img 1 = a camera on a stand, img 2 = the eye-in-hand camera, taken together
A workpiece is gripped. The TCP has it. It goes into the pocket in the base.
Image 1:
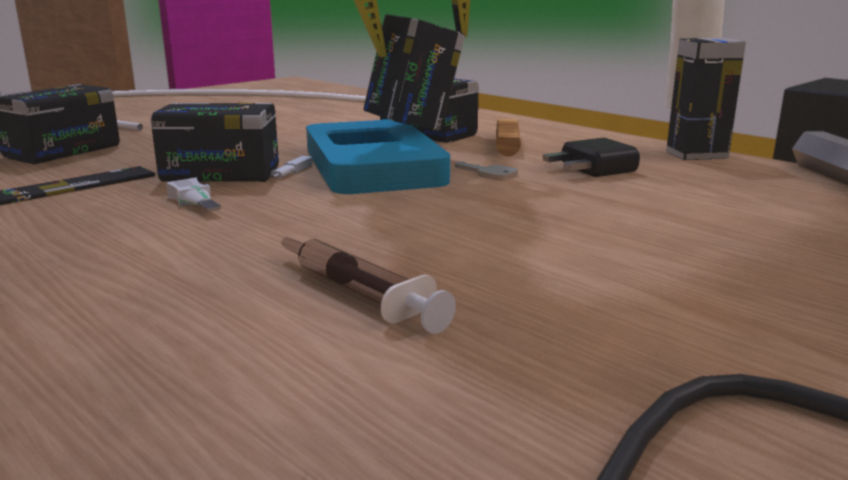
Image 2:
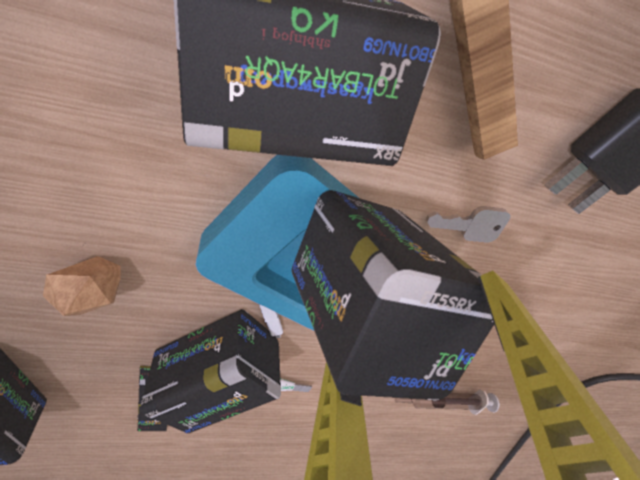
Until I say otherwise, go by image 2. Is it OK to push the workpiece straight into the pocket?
No. Tilt the workpiece's rear end 11° left and 12° to the far side, pivoting on its tip. Turn it 21° clockwise, as seen from its rear end. Shift the workpiece 18.4 mm left and 21.8 mm to the far side. Then slide it straight in.

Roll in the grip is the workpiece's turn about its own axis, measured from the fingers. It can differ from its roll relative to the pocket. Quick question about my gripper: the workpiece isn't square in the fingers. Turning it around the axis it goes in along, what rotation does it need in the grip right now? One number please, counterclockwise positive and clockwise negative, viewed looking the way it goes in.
-22°

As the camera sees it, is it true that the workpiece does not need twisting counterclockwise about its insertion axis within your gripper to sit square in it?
Yes
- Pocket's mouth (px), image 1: (363, 135)
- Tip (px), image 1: (401, 120)
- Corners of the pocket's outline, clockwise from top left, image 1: (326, 131), (387, 127), (402, 140), (336, 144)
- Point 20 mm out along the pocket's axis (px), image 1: (362, 105)
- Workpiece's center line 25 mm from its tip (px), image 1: (410, 83)
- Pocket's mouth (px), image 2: (313, 274)
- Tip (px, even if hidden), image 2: (348, 243)
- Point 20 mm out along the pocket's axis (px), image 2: (317, 307)
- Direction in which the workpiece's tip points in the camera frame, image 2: [-0.26, -0.43, 0.86]
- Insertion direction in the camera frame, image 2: [-0.12, -0.65, 0.75]
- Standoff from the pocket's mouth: 7.0 mm
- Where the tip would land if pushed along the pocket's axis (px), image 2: (345, 233)
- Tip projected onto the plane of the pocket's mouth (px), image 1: (401, 131)
